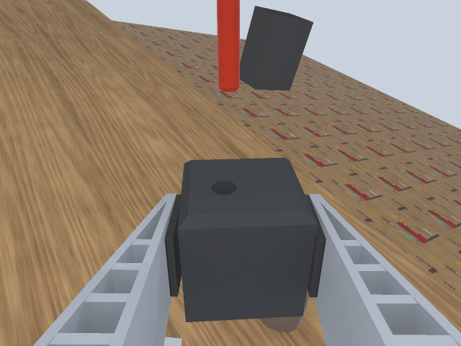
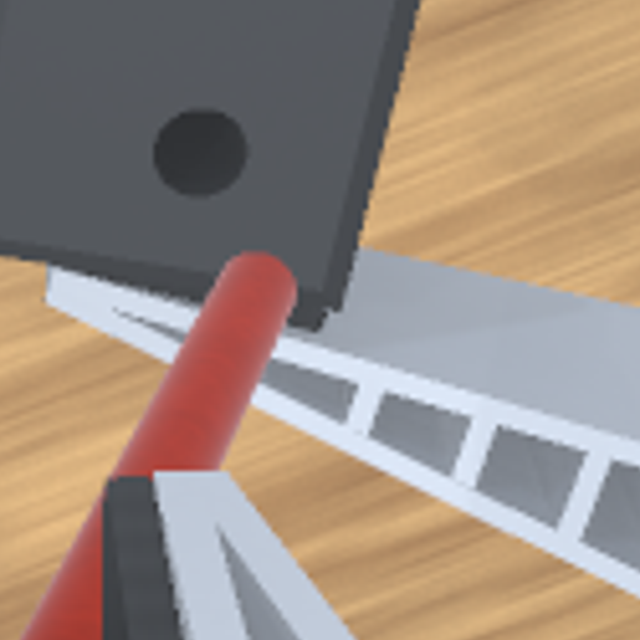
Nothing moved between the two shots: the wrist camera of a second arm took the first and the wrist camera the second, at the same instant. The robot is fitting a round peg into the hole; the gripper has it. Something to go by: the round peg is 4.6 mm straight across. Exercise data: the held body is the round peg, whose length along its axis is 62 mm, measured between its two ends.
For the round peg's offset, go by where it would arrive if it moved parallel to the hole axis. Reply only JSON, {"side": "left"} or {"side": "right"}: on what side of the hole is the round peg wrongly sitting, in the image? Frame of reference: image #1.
{"side": "right"}
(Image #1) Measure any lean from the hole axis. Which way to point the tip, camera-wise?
Away from the camera.
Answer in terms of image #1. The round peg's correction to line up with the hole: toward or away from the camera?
Away
